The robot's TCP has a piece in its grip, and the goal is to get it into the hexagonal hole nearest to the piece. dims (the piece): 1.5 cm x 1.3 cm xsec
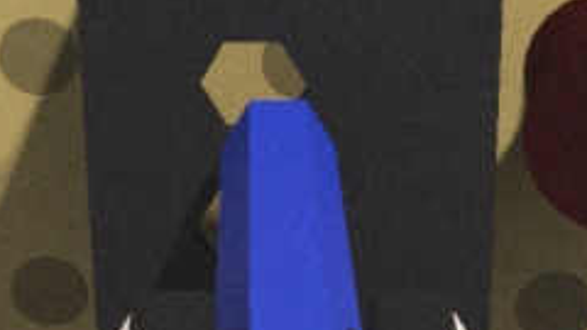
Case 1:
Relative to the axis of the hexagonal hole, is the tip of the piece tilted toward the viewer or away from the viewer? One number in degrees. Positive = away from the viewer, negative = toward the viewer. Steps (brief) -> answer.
If it were straight, the piece would be seen about 23° from end-on
It's seen about 23° from end-on
Its back end leans 23 - 23 = 0°
Answer: 0
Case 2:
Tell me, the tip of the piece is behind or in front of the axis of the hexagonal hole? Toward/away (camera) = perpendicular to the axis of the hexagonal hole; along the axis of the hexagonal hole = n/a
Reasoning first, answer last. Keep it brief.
Tip at (277, 142), hexagonal hole at (252, 88)
Gap along the axis ≈ 7.9 mm
Pushed straight in, it lands at (279, 120)
Its miss has a component of 29.3 px away from the viewer
Scale that way ≈ 6.69 px/mm
Offset = 29.3 / 6.69 = 4.4 mm
Answer: behind
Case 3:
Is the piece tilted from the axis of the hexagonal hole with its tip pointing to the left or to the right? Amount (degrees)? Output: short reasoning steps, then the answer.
Tip at (277, 142)
30 mm back along its center line: (283, 244)
If it were straight, that would be at (269, 244)
The difference has a component of 13.6 px to the right
At about 8.7 px/mm, that's 13.6 / 8.7 = 1.6 mm
Its back end leans asin(1.6 / 30) = 3° that way, so its tip points to the left
Answer: left, 3°
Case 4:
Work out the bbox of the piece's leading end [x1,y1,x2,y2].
[232, 104, 322, 181]
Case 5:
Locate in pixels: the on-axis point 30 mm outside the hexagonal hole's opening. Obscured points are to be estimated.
(240, 177)
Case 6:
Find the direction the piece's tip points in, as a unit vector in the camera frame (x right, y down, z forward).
[0.01, -0.33, 0.94]
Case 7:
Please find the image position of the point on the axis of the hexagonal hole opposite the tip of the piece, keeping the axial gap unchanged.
(250, 109)
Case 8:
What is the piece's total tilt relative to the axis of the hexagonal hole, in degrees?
3°
